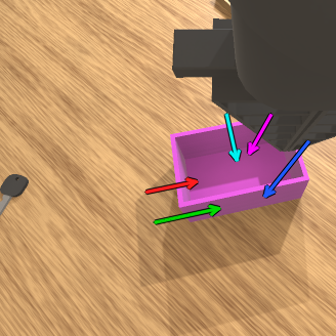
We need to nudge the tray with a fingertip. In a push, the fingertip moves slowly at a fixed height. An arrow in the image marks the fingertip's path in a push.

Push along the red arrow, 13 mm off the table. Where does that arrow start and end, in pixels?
From [146, 191] to [196, 181]

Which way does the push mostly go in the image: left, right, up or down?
right

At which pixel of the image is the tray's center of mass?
[238, 169]

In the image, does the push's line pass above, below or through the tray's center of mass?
Through it

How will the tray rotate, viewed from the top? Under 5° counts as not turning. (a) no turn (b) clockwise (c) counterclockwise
a
